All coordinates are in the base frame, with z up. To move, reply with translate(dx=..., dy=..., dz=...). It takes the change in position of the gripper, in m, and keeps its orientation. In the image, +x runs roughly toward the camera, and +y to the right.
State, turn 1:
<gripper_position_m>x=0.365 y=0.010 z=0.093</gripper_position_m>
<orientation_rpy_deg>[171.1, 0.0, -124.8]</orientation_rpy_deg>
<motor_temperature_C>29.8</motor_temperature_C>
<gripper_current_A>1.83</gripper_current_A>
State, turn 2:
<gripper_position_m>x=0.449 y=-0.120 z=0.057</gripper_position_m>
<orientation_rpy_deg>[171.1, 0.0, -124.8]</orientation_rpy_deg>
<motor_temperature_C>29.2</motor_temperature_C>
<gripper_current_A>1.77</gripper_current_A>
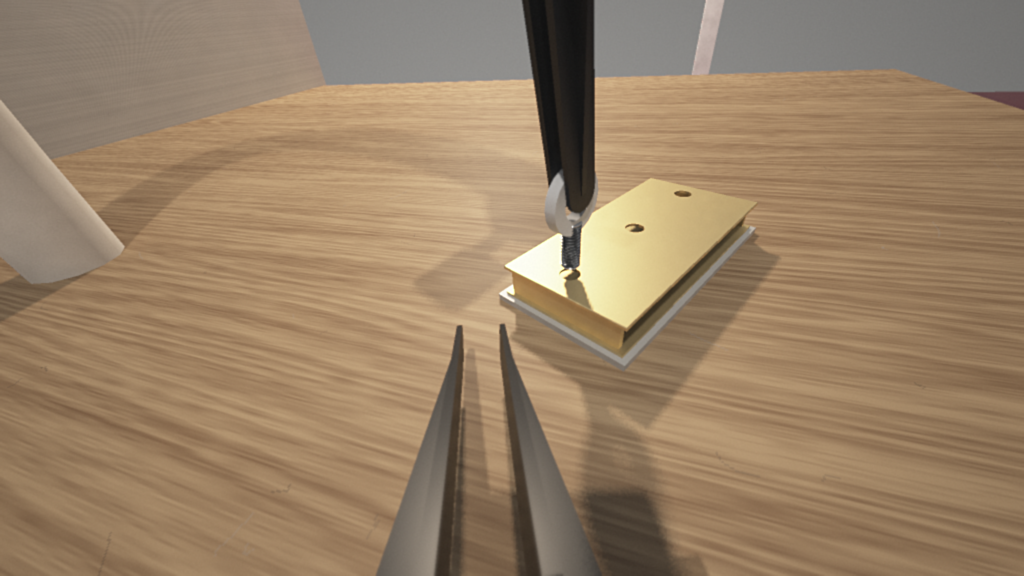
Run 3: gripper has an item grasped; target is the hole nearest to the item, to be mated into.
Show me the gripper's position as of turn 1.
x=0.365 y=0.010 z=0.093

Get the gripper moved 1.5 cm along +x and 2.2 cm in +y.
translate(dx=0.015, dy=0.022, dz=0.000)

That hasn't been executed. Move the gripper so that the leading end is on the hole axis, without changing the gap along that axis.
translate(dx=0.000, dy=0.000, dz=0.000)

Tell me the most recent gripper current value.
1.77 A
